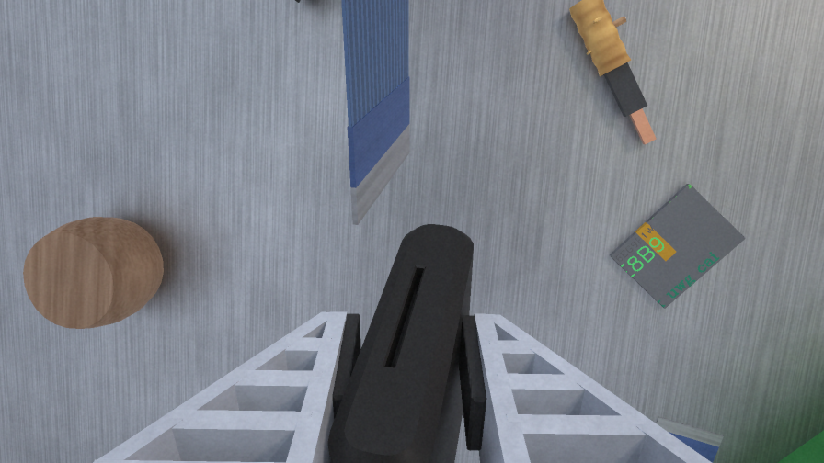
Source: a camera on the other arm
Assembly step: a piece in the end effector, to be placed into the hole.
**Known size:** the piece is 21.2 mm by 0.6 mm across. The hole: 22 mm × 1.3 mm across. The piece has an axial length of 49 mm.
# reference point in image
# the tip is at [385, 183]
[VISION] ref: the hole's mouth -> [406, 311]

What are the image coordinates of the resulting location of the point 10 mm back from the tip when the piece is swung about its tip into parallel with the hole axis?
[380, 102]
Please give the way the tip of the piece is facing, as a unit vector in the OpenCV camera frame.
[0.00, 0.88, 0.48]
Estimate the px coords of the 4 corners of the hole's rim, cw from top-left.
[416, 266], [424, 267], [393, 366], [384, 364]
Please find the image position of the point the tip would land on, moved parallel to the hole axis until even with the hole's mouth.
[394, 347]
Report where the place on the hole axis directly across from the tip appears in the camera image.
[401, 152]
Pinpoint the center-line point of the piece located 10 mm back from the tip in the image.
[383, 97]
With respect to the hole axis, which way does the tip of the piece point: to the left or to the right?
Left
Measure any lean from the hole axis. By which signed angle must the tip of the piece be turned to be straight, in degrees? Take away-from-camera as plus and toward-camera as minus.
+8°
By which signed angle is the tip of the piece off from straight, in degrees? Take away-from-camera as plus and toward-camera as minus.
-8°
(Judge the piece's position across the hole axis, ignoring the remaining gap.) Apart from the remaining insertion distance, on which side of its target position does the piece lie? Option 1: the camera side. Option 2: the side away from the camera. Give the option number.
1
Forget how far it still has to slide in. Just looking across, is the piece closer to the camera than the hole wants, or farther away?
closer
